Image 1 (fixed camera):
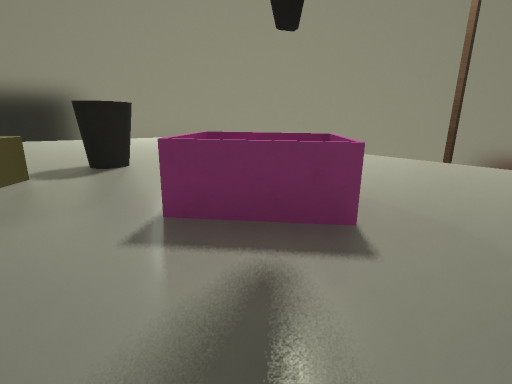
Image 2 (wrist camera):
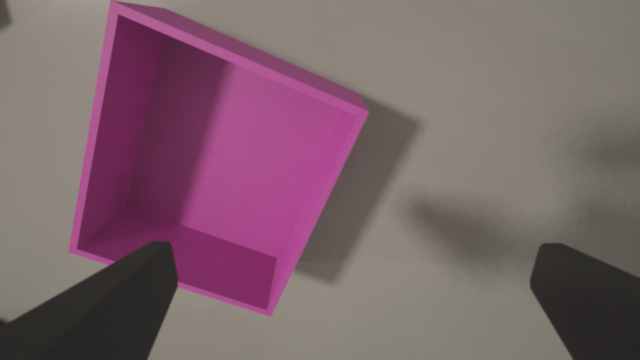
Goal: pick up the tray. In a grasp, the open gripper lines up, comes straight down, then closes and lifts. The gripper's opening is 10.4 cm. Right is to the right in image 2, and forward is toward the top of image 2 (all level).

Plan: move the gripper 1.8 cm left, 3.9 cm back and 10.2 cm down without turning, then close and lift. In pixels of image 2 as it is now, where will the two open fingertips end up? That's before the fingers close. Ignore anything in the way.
[221, 212] and [394, 213]

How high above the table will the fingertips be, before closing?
3.1 cm

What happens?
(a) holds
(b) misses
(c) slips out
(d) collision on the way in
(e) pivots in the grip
a
